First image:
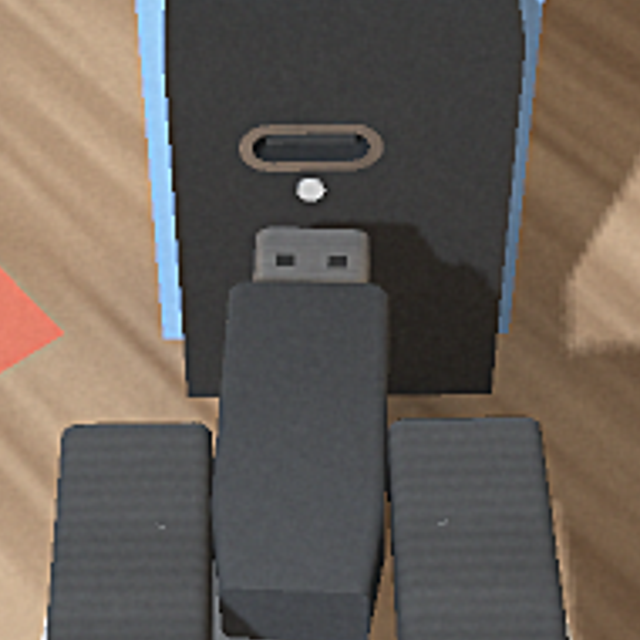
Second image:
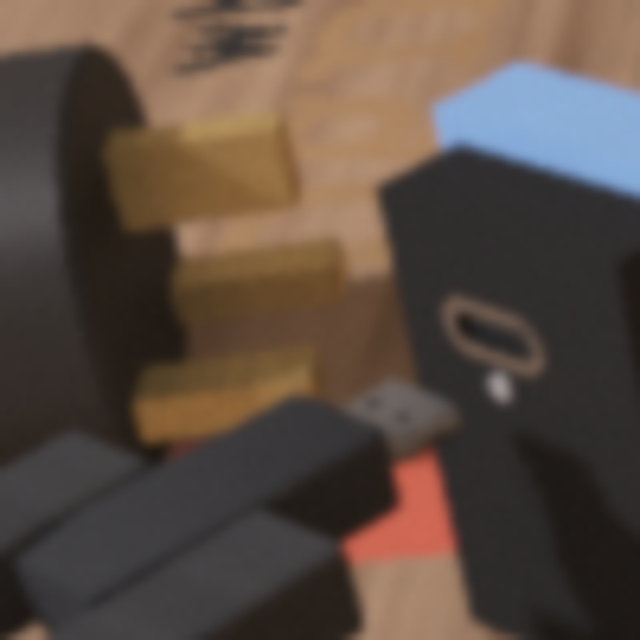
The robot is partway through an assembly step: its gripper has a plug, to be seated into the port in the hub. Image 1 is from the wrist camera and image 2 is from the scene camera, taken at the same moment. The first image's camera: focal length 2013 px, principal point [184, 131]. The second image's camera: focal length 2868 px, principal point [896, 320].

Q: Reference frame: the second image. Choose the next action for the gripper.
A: Tilt the plug's tail end 3° nearer to the camera, pivoting on its tip. Move the plug 1.8 mm toward the top of the picture and 1.2 mm nearer to the camera. Then guide it straight in.
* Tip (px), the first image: [313, 237]
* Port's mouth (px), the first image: [310, 147]
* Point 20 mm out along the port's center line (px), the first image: [318, 357]
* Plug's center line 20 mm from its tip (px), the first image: [301, 465]
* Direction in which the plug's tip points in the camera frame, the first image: [0.08, -0.71, 0.70]
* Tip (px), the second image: [427, 404]
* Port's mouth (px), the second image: [493, 336]
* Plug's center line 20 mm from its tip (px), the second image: [201, 533]
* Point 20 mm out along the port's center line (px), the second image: [284, 460]
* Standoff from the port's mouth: 7.1 mm
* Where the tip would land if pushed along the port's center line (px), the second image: [498, 361]
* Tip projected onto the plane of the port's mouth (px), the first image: [310, 168]
